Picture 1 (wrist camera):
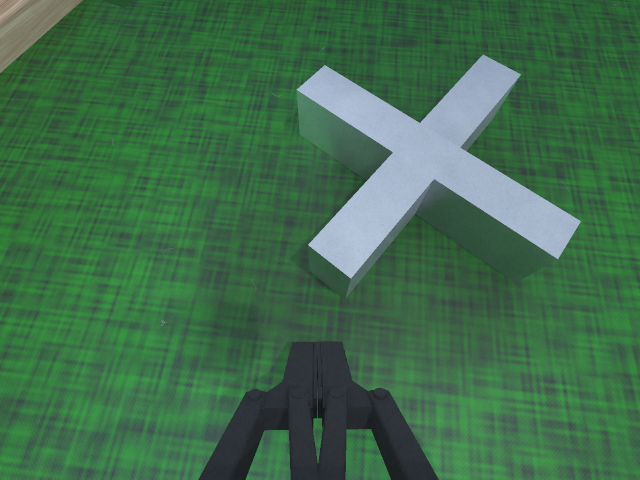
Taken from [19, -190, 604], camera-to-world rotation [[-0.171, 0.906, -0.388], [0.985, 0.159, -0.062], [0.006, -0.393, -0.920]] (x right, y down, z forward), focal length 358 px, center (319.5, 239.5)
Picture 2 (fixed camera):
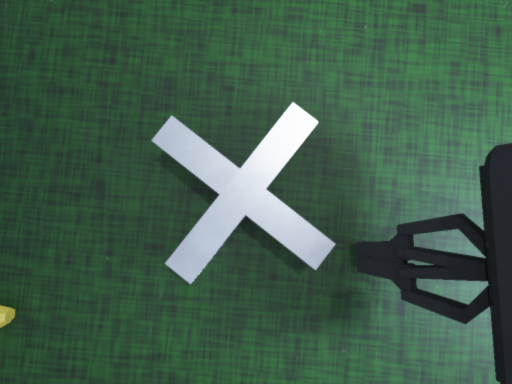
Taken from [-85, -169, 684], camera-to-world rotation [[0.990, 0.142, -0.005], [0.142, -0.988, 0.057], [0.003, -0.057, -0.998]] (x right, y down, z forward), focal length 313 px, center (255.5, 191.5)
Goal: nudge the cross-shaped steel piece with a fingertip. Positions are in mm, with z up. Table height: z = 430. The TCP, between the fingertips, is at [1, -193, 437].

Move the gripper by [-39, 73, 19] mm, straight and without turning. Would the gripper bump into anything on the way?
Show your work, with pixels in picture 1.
Path of the gripper's tip: [317, 350] to [500, 282]
Height above the table: 7 mm to 26 mm
Nothing is in the way.
Answer: No.

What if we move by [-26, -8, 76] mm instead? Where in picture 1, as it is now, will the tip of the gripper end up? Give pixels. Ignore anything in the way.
[305, 221]

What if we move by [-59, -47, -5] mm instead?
[249, 222]
